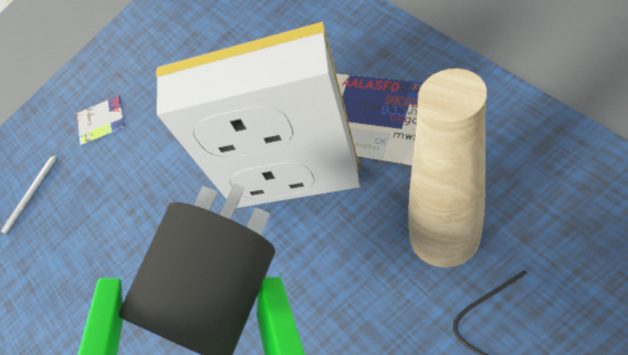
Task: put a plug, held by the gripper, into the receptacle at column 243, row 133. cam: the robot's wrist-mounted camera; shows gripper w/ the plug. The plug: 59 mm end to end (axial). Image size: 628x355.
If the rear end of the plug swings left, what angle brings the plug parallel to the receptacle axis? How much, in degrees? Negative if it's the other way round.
-25

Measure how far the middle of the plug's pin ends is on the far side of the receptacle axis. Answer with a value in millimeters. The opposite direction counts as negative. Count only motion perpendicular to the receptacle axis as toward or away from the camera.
-27.2

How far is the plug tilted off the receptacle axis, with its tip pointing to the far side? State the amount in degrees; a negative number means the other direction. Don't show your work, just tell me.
-8

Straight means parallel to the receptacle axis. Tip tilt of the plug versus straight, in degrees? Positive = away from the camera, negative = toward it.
-8°

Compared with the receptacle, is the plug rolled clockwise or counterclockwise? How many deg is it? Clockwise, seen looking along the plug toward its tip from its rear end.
clockwise, 23°
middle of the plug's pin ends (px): [237, 193]
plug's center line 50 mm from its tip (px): [182, 317]
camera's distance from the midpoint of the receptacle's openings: 24.8 cm
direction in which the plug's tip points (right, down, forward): [0.41, -0.89, 0.20]
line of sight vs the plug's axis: 74°
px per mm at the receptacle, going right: 2.2
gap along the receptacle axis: 42.9 mm
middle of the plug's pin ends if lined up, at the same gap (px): [247, 221]
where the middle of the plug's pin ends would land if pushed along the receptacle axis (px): [233, 98]
